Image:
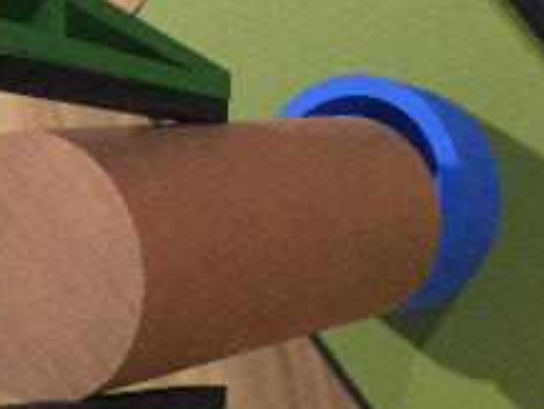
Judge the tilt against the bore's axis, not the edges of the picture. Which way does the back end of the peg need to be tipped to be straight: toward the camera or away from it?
The back end needs to be tipped toward the camera.
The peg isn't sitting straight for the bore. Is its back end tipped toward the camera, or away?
Away
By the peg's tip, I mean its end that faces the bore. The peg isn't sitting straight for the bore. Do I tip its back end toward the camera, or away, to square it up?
Toward
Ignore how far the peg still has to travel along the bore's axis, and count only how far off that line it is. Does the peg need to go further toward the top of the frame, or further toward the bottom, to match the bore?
Further toward the top
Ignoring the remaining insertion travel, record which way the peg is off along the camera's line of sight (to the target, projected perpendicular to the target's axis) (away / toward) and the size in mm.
Toward, 3.9 mm
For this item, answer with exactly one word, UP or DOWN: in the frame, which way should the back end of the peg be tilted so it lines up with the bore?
UP
